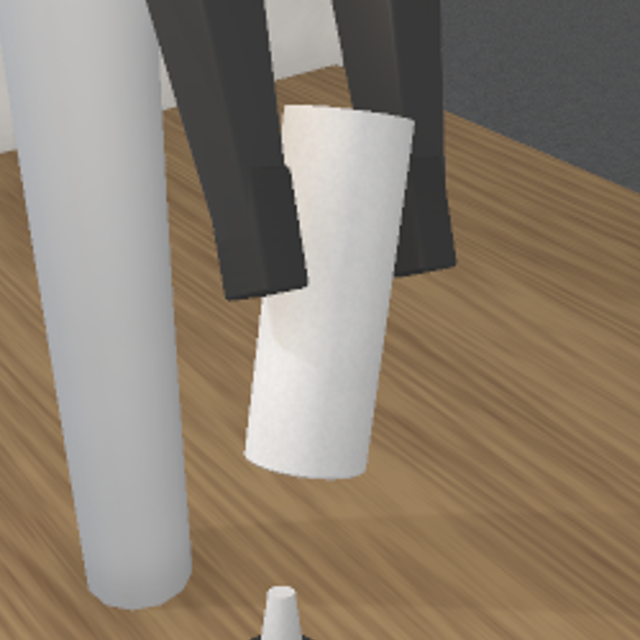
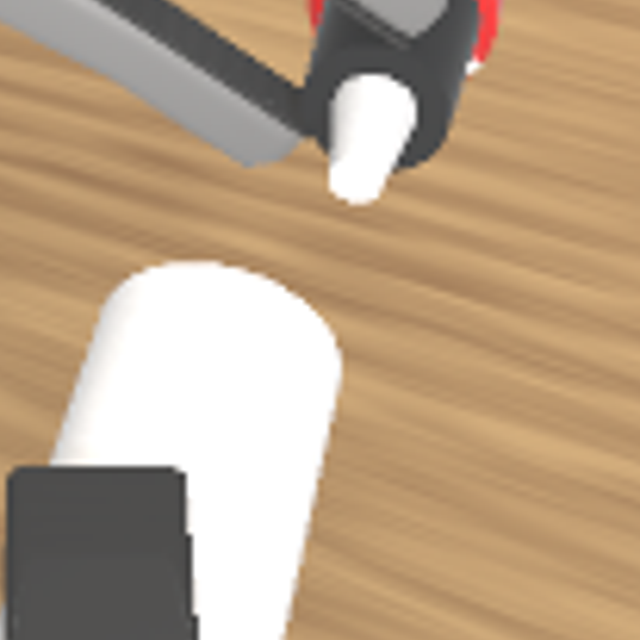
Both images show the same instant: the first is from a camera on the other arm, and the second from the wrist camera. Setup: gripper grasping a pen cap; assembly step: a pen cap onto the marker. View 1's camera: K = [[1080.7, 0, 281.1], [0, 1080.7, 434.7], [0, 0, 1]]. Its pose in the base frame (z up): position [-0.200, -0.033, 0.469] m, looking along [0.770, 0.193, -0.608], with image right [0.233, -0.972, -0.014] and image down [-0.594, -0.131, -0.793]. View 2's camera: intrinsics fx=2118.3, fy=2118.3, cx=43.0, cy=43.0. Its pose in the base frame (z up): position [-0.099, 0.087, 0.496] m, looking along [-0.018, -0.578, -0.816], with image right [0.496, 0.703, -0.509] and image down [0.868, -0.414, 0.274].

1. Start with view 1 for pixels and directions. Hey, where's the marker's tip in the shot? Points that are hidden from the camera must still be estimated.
(281, 591)
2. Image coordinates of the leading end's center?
(305, 462)
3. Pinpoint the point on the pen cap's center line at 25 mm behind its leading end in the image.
(325, 298)
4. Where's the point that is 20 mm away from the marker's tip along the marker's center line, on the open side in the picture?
(281, 477)
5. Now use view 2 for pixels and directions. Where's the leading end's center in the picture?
(219, 347)
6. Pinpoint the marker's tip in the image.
(355, 180)
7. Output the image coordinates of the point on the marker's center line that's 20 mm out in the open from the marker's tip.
(314, 328)
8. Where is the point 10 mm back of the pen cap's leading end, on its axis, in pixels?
(190, 450)
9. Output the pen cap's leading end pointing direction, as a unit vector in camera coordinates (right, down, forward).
[0.27, -0.63, 0.73]
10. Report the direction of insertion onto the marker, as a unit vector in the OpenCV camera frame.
[0.28, -0.51, 0.81]
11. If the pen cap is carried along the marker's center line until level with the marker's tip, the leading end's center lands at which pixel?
(280, 166)
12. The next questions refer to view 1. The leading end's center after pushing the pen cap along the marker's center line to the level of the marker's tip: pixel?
(304, 606)
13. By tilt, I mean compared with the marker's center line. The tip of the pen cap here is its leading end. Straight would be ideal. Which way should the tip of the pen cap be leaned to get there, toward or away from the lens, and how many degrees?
Away from the lens, 6°
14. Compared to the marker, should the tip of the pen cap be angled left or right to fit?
Right.
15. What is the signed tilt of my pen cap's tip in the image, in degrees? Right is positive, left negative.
-7°
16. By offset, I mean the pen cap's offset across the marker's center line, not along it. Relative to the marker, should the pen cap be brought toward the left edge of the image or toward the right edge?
It should be brought toward the left edge.
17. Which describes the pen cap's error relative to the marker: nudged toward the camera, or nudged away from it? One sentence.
It's nudged toward the camera.
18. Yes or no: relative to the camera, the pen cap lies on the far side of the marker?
No
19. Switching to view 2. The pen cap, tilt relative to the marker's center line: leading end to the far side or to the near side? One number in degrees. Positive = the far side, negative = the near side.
-8
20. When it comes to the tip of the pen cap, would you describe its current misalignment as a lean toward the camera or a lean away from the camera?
Toward
